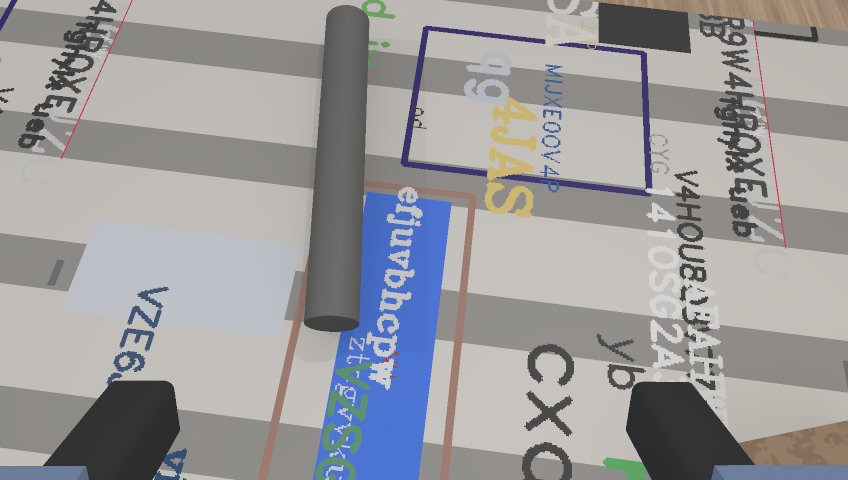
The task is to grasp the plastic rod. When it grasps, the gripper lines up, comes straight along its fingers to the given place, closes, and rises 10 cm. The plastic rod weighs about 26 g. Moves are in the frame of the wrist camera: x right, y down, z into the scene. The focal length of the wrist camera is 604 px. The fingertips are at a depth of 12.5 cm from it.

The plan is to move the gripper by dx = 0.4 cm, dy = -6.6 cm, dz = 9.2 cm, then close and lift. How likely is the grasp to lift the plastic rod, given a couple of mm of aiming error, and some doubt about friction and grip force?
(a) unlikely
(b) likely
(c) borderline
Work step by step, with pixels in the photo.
Open fingertips: (294, 148) and (550, 152)
Their height above the table: 0.7 cm
Way in: clear.
The fingers overlap it by 2.0 cm from their tips.
Width at the pads: 1.6 cm
Once gripped, the pads press on it head-on.
Weight: about 26 g
Center of mass: (340, 154)
The pads can hold that.
Answer: b

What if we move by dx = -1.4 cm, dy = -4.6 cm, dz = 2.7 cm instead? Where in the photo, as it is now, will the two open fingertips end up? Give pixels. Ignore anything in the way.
(167, 187) and (535, 191)
